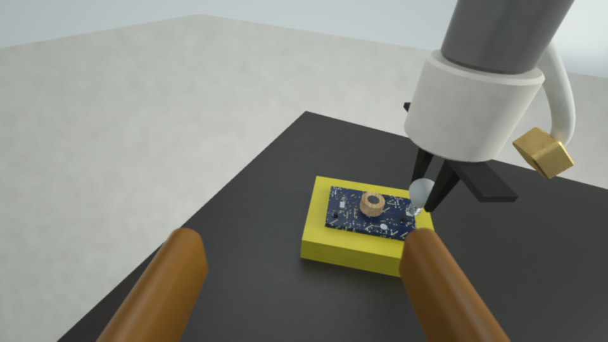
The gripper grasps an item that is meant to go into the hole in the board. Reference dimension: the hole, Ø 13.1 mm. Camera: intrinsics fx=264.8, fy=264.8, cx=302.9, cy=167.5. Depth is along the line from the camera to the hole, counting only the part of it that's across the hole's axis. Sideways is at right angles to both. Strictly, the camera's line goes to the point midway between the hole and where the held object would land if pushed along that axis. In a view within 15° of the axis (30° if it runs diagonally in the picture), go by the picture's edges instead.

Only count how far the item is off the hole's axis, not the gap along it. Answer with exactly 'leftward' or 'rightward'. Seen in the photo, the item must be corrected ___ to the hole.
leftward
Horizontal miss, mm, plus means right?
40.9 mm
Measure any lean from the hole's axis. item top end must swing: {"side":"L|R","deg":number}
{"side":"L","deg":2.3}
